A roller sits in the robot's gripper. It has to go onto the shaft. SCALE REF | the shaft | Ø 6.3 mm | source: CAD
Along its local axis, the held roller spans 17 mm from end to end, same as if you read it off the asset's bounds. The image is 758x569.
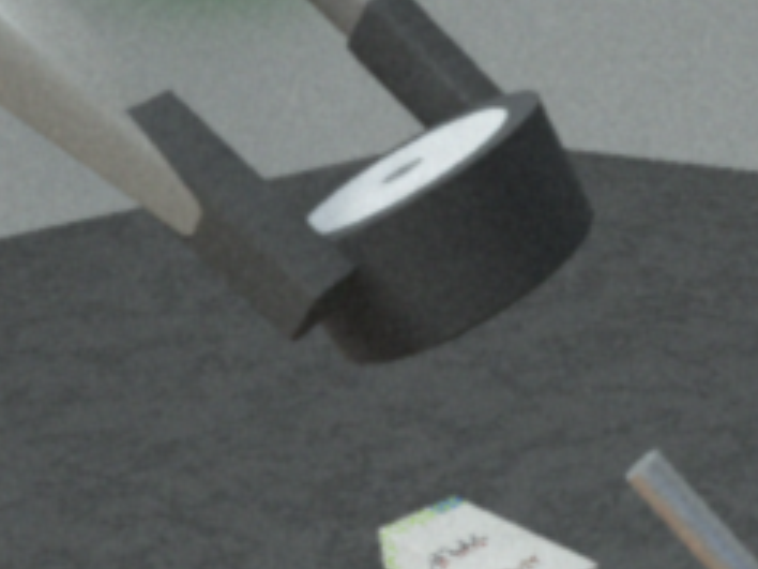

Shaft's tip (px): (641, 464)
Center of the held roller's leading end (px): (467, 283)
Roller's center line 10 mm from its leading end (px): (429, 217)
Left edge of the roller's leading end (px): (344, 358)
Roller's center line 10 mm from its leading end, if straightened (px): (415, 226)
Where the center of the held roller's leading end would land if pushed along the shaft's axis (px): (634, 465)
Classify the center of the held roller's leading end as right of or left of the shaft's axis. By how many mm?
Left, 0.8 mm
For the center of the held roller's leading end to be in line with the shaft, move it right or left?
Right
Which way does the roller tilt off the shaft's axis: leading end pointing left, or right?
Left
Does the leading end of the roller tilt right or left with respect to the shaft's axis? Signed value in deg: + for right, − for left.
-12.8
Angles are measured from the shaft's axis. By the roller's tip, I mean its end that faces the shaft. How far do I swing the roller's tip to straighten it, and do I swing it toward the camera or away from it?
16.8°, toward the camera
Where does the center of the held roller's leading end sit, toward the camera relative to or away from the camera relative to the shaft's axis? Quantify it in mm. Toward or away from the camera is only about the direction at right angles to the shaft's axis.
Can't tell exactly from this view: probably between 1.0 mm toward and 9.0 mm away. A closer look or another angle would help.
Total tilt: 21.0 degrees
